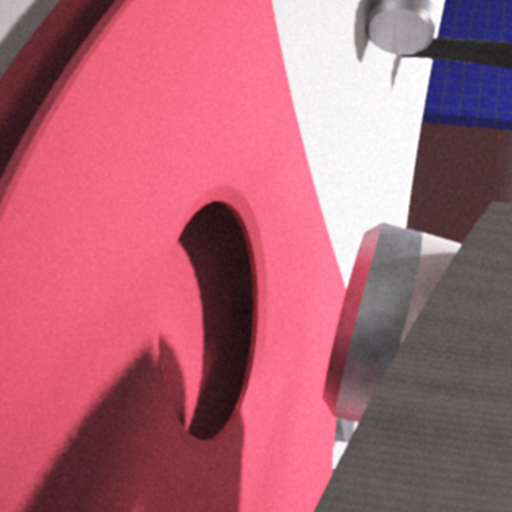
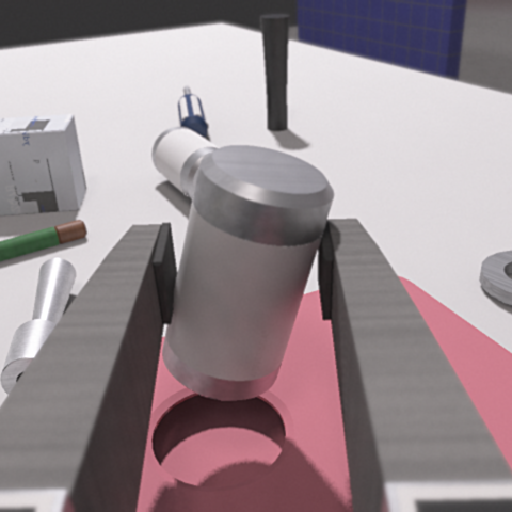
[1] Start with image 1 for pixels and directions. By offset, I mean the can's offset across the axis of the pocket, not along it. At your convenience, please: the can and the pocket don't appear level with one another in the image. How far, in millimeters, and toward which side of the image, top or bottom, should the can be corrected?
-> Toward the bottom, 1.8 mm
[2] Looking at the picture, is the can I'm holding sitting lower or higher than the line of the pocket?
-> higher
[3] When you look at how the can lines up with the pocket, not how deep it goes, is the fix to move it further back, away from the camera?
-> No
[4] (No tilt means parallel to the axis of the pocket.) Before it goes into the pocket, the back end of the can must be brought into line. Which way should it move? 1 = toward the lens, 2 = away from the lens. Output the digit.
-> 1
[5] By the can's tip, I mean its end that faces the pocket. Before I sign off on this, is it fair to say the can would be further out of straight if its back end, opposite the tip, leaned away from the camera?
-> Yes
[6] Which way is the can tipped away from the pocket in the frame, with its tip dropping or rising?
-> rising
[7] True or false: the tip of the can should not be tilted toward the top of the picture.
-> True
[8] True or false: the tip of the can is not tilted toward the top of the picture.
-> False
